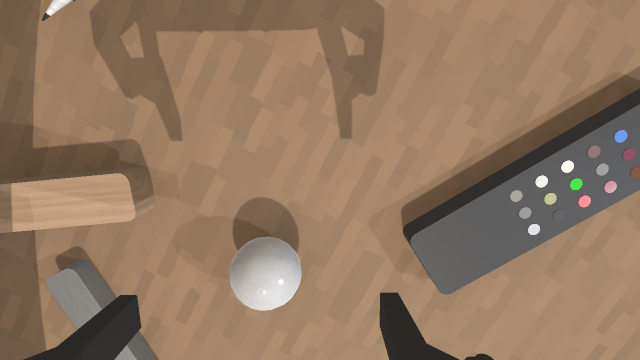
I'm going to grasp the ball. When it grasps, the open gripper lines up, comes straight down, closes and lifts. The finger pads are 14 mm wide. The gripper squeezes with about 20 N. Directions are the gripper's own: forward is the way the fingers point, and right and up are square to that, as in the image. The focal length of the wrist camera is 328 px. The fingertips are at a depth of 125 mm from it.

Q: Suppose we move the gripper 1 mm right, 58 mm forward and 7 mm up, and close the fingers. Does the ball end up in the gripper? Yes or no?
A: No

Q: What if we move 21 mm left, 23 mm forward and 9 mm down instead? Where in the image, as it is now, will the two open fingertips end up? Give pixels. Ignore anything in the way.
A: (122, 300) and (323, 298)

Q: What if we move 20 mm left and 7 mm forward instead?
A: (98, 302) and (326, 300)

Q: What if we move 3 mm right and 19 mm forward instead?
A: (168, 286) and (378, 284)

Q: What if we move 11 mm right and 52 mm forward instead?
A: (211, 254) and (382, 252)

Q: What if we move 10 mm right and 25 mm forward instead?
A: (190, 279) and (391, 277)

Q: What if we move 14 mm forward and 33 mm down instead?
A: (165, 359) and (372, 357)
